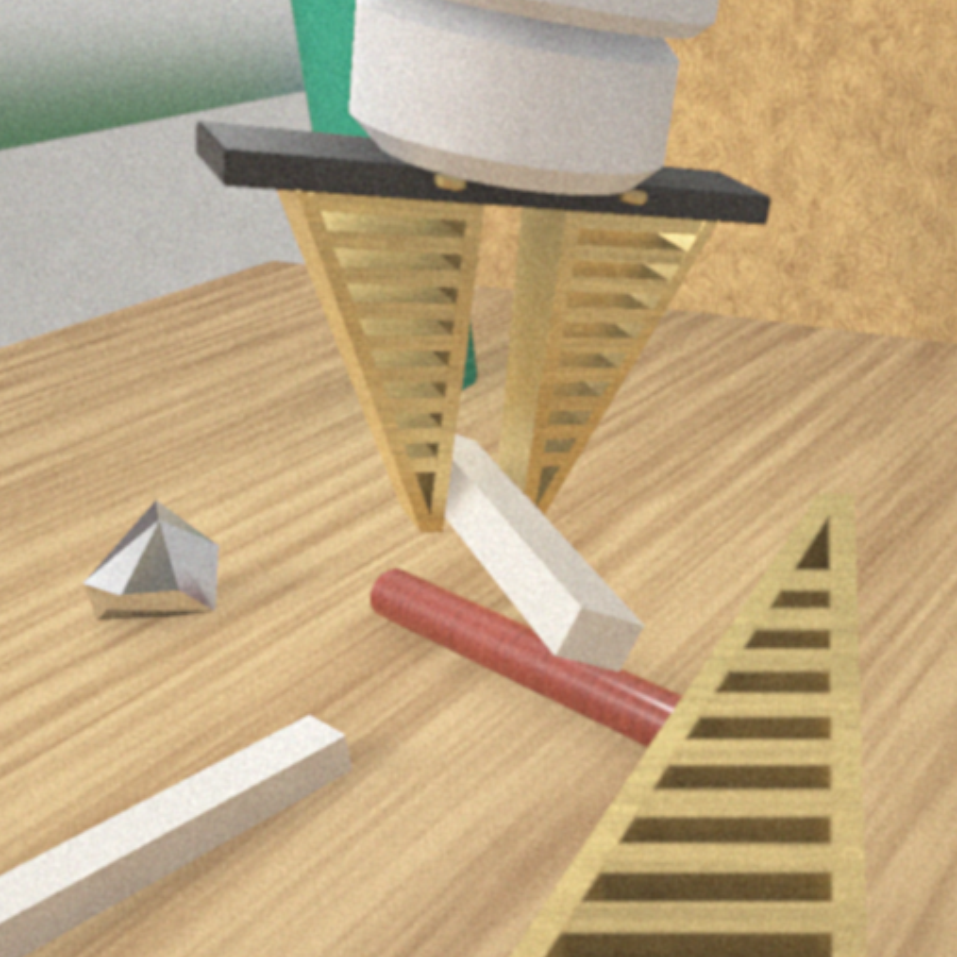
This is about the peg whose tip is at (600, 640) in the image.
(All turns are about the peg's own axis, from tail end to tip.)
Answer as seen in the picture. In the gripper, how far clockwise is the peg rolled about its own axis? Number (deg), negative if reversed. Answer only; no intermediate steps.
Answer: 21.5
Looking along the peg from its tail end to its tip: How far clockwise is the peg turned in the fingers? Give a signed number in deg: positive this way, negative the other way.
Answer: -21.5
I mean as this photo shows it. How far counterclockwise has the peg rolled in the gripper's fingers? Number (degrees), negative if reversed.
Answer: -21.5
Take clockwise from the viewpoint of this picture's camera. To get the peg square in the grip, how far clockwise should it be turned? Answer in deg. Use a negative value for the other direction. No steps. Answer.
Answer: -21.5
